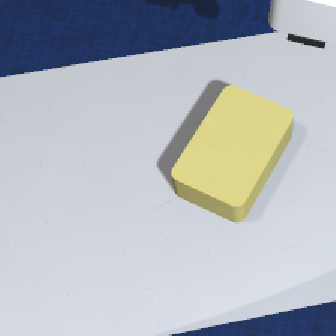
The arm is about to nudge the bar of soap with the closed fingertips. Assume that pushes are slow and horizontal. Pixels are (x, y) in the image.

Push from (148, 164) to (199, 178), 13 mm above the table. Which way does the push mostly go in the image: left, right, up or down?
right

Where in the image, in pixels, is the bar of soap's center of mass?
(234, 152)

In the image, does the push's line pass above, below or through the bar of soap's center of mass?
Below it

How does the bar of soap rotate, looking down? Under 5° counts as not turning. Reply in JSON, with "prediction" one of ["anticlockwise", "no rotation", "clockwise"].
{"prediction": "anticlockwise"}
